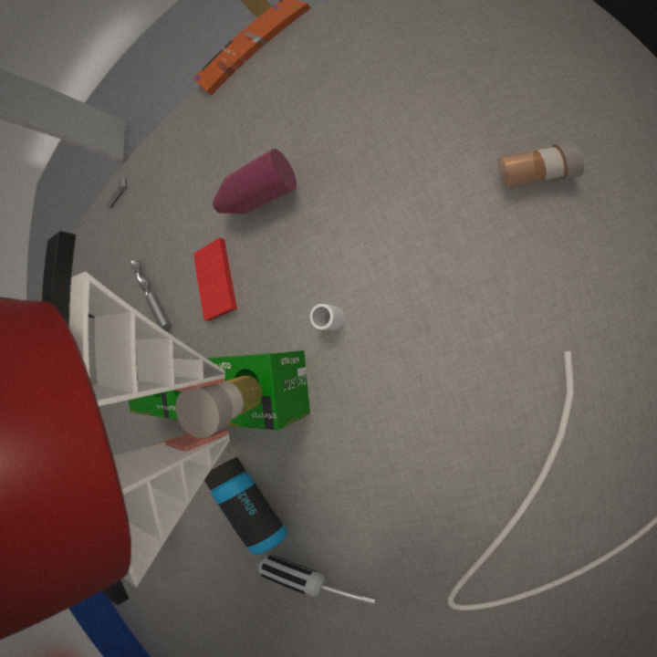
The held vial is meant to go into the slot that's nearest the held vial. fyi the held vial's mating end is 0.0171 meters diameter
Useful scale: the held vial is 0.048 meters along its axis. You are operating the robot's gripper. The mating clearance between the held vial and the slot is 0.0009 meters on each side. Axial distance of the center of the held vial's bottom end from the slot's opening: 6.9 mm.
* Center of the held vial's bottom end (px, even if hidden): (247, 391)
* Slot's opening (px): (246, 385)
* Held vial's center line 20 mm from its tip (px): (229, 399)
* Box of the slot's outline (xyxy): [233, 368, 260, 402]
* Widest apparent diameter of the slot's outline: 34 px
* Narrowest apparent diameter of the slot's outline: 26 px
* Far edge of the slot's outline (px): (234, 388)
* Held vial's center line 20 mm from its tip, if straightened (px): (221, 398)
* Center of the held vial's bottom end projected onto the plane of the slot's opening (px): (255, 389)
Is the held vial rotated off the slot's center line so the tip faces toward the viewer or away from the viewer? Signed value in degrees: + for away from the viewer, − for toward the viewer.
+13
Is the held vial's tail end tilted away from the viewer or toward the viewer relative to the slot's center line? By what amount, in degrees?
Toward, 13 deg
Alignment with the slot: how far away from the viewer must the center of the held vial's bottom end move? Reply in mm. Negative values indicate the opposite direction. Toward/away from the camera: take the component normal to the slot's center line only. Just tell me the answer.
+5.6
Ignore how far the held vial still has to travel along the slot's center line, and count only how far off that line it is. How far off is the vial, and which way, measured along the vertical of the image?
3.2 mm toward the bottom
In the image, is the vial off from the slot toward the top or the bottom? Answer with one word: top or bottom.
bottom
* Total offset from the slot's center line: 6.5 mm
